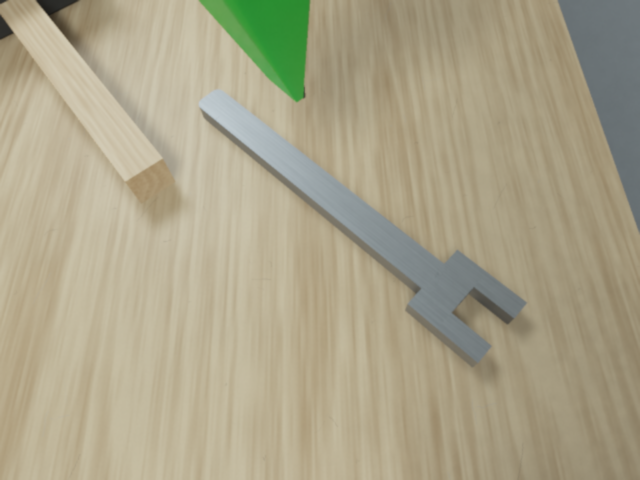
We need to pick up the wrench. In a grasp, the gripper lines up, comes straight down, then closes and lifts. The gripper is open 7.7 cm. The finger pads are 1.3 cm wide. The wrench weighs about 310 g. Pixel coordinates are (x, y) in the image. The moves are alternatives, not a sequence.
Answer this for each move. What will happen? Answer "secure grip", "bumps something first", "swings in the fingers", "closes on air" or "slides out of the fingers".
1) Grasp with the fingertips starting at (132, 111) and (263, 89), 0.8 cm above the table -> bumps something first
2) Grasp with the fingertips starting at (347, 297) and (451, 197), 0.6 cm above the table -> secure grip
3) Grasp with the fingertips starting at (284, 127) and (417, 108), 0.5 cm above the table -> bumps something first
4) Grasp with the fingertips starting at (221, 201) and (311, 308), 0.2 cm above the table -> closes on air
